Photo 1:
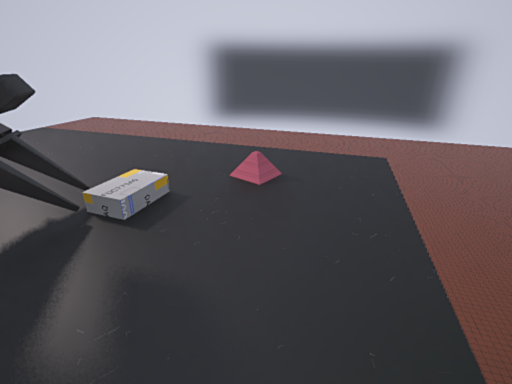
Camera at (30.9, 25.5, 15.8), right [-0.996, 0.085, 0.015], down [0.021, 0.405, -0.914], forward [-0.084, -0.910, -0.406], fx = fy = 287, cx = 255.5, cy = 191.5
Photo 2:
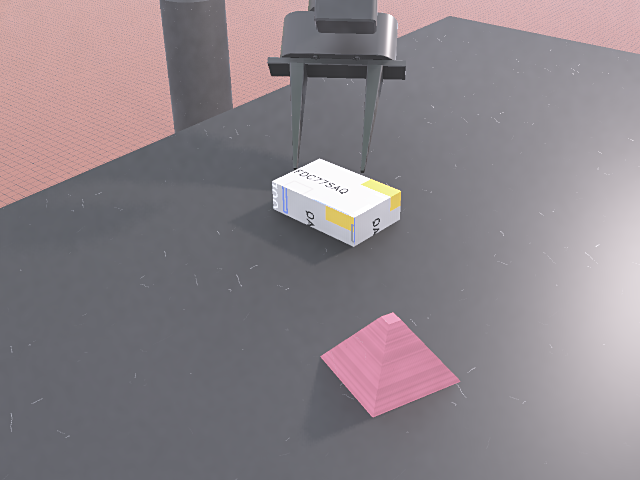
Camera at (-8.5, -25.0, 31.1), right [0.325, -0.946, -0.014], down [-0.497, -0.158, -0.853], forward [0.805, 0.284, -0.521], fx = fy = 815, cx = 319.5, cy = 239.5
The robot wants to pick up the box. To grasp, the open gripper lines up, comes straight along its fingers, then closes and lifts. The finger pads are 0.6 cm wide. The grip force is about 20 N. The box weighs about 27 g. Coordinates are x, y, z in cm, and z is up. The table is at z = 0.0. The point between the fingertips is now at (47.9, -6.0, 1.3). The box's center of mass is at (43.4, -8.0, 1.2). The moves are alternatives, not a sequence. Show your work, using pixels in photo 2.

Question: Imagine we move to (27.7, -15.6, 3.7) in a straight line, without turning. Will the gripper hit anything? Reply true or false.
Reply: Path of the gripper's tip: (328, 170) to (377, 308)
Height above the table: 1.3 cm to 3.7 cm
After 2.1 cm, a finger hits the box at (298, 177).
Answer: true

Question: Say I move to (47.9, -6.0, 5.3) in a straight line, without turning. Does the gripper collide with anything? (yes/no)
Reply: Path of the gripper's tip: (328, 170) to (328, 125)
Height above the table: 1.3 cm to 5.3 cm
Nothing is in the way.
Answer: no

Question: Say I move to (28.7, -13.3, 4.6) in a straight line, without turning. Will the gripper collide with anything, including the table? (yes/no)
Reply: Path of the gripper's tip: (328, 170) to (345, 277)
Height above the table: 1.3 cm to 4.6 cm
After 2.2 cm, a finger hits the box at (296, 176).
Answer: yes
